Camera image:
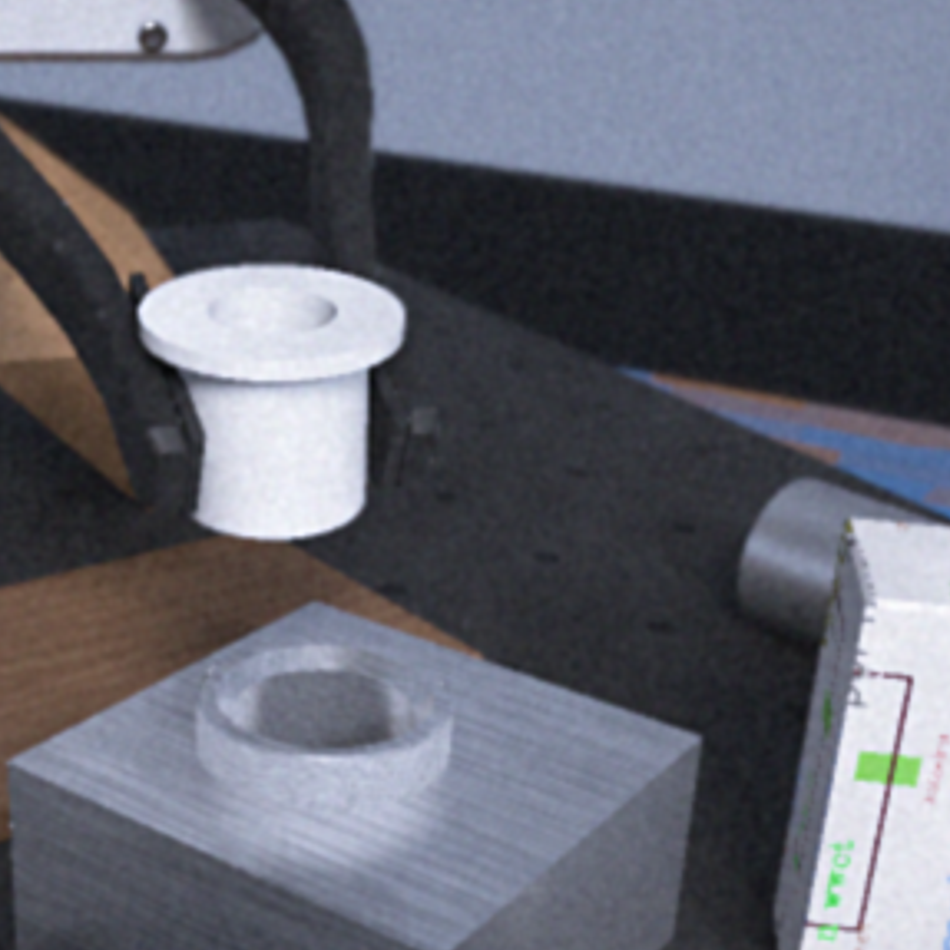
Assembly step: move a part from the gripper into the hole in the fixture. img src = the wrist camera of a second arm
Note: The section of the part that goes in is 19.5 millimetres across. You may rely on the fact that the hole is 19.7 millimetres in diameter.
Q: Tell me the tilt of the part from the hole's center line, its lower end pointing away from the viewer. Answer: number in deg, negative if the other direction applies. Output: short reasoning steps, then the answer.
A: Lower end at [272, 494]
20 mm back along its center line: [272, 314]
If it were straight, that would be at [277, 309]
The difference has a component of 4.8 px toward the viewer
At about 2.73 px/mm, that's 4.8 / 2.73 = 1.8 mm
Its top leans asin(1.8 / 20) = 5° that way, so its lower end points away from the viewer
Answer: 5

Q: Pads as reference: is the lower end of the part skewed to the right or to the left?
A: Right

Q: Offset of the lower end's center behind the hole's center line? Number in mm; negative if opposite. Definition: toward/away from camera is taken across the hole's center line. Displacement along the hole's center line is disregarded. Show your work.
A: Lower end at [272, 494], hole at [325, 694]
Gap along the axis ≈ 20.9 mm
Pushed straight in, it lands at [268, 670]
Its miss has a component of 22.0 px away from the viewer
Scale that way ≈ 4.21 px/mm
Offset = 22.0 / 4.21 = 5.2 mm
Answer: 5.2

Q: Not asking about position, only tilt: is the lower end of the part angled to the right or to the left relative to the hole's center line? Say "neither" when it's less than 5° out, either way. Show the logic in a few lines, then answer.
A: Lower end at [272, 494]
20 mm back along its center line: [272, 314]
If it were straight, that would be at [277, 309]
The difference has a component of 4.3 px to the left
At about 10.01 px/mm, that's 4.3 / 10.01 = 0.4 mm
Its top leans asin(0.4 / 20) = 1° that way, so its lower end points to the right
Answer: neither

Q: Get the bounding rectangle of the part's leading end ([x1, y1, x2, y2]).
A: [180, 455, 364, 537]

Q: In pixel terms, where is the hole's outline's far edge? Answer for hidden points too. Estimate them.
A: [325, 653]

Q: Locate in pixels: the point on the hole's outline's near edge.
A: [325, 738]

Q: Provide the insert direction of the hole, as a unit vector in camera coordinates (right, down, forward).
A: [-0.05, 0.90, 0.44]

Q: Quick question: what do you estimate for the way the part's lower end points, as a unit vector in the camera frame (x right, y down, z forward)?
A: [-0.03, 0.85, 0.52]

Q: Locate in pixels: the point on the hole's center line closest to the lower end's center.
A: [332, 515]
